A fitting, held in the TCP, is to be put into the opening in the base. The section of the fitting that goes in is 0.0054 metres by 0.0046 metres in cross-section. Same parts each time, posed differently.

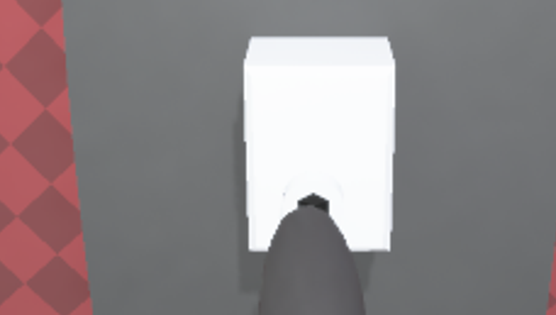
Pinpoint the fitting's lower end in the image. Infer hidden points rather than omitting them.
[305, 217]

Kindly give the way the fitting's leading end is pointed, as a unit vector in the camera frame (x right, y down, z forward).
[-0.04, -0.21, 0.98]

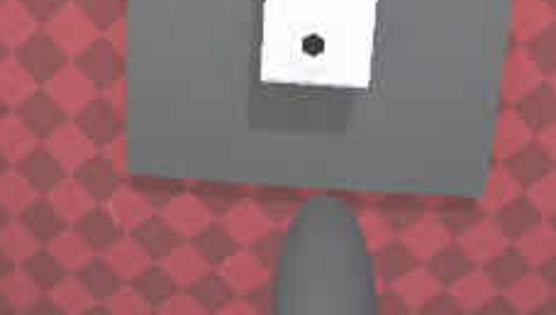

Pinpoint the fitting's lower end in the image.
[323, 205]

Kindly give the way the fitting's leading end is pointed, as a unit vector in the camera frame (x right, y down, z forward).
[0.00, -0.24, 0.97]

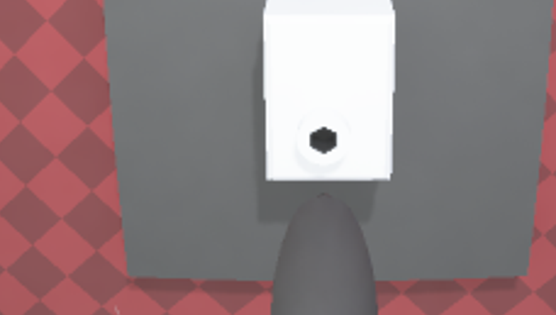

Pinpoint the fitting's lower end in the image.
[323, 205]

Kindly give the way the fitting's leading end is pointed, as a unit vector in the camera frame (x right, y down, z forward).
[0.00, -0.24, 0.97]

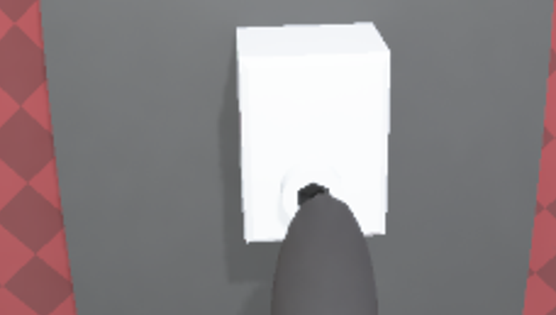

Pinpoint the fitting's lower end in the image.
[323, 205]

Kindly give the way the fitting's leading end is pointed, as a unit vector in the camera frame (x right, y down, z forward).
[0.00, -0.24, 0.97]

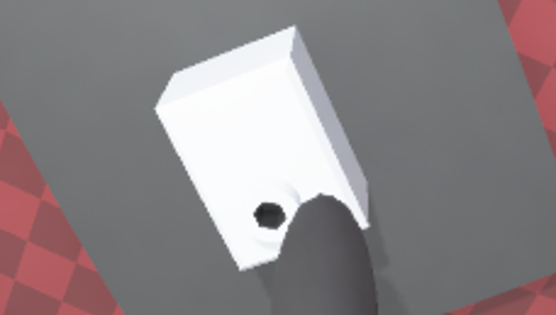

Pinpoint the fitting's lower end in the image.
[323, 205]

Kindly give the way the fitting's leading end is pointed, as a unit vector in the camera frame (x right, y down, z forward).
[0.00, -0.24, 0.97]

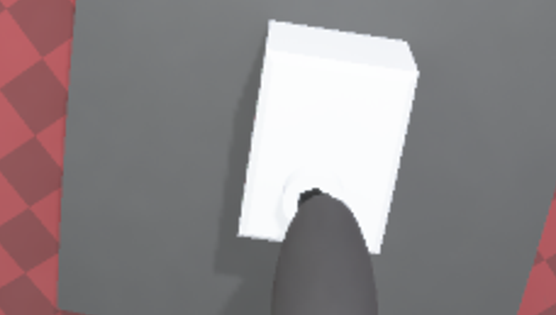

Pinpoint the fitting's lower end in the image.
[323, 205]

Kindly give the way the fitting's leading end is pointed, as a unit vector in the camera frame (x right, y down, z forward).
[0.00, -0.24, 0.97]

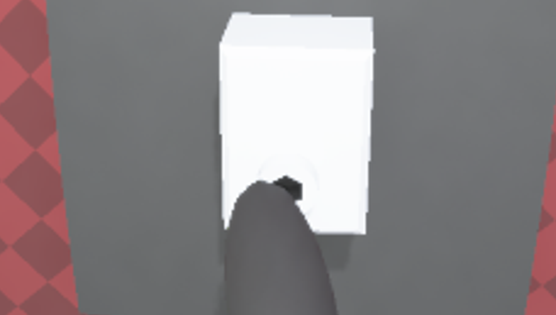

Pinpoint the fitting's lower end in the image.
[260, 191]

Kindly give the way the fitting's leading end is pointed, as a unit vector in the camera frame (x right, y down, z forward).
[-0.15, -0.28, 0.95]

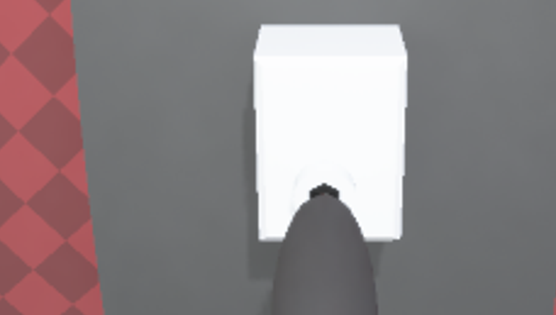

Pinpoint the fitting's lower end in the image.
[323, 205]

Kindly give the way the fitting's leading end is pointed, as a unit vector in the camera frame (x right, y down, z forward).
[0.00, -0.24, 0.97]
